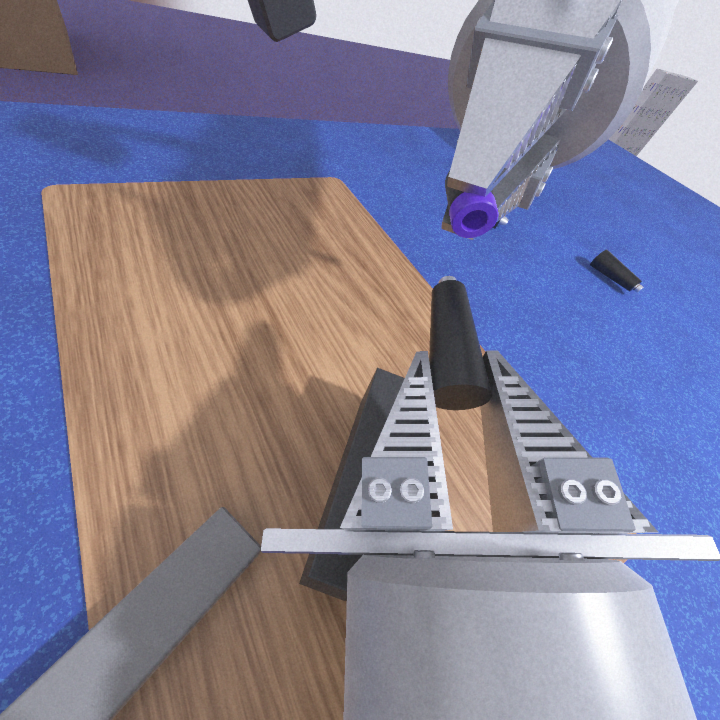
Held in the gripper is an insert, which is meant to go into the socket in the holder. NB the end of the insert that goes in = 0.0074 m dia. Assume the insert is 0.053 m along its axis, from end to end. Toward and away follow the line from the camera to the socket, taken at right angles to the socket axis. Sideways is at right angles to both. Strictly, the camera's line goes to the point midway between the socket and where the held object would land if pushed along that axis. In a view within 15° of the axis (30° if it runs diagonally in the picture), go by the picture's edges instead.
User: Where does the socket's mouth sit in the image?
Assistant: (474, 221)

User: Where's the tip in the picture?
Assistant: (447, 281)

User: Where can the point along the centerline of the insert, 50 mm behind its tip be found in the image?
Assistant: (458, 390)

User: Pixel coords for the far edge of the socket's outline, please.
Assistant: (475, 230)

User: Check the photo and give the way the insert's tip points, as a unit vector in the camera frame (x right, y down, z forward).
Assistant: [0.06, -0.86, 0.51]

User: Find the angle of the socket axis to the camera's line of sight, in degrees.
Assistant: 43°

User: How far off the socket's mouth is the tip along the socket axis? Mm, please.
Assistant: 1 mm

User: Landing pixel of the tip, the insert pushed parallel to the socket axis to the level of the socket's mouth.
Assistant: (447, 280)

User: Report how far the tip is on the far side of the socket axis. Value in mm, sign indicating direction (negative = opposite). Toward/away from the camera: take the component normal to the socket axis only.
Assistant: 27

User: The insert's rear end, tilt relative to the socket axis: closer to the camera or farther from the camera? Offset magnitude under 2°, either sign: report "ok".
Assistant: Closer

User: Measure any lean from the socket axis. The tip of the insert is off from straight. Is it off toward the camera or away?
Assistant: away

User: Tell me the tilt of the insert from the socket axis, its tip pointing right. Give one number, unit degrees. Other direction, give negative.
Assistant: 1

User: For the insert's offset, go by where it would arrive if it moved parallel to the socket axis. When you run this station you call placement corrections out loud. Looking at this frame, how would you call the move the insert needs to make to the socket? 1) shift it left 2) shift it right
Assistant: 2

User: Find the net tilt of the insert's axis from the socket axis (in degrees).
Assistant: 4°
